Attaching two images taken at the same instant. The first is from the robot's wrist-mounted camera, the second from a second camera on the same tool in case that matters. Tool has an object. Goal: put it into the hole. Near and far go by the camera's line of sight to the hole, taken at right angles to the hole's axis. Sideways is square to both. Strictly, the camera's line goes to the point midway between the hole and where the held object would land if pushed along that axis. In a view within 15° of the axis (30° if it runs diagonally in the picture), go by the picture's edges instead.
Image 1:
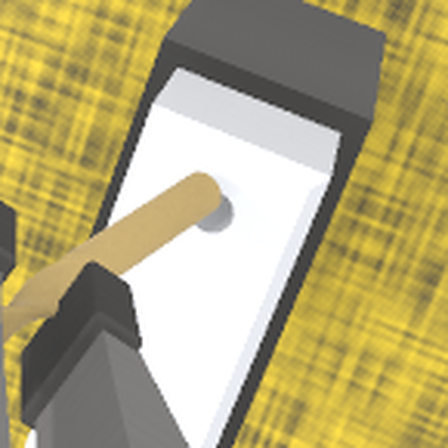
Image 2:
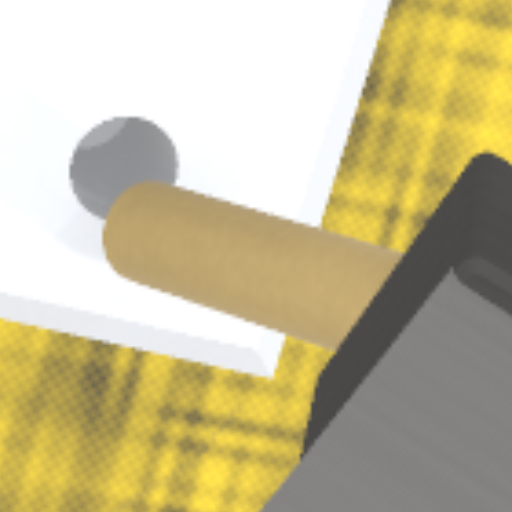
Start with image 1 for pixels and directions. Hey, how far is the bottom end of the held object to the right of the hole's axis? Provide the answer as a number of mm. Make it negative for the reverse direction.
-1.8
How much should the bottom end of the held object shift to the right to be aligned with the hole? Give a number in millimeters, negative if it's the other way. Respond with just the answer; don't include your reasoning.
1.8
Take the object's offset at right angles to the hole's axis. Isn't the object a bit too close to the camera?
Yes
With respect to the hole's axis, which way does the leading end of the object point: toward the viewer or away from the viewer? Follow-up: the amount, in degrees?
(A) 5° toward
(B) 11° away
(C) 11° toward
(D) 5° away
C
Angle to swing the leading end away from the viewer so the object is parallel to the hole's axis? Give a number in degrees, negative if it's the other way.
11
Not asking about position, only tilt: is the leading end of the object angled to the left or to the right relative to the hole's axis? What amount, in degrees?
Right, 19°
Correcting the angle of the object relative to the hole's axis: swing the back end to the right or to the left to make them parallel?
Right
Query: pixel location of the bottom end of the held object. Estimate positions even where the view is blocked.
(204, 190)
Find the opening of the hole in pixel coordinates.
(211, 211)
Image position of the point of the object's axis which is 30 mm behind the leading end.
(65, 284)
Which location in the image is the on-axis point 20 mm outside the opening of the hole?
(183, 275)
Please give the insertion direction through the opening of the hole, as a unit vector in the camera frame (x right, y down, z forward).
[0.29, -0.22, 0.93]
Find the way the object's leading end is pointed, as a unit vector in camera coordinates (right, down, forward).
[0.62, -0.24, 0.75]
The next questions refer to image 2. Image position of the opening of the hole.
(124, 169)
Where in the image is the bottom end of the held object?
(142, 229)
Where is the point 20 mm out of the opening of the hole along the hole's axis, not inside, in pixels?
(188, 277)
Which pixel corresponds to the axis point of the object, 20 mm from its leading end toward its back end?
(351, 296)
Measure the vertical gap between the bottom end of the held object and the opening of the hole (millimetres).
1.0 mm
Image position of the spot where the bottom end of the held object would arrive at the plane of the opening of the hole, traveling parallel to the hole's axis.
(139, 224)
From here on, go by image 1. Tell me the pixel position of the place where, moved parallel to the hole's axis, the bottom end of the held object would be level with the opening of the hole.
(206, 188)
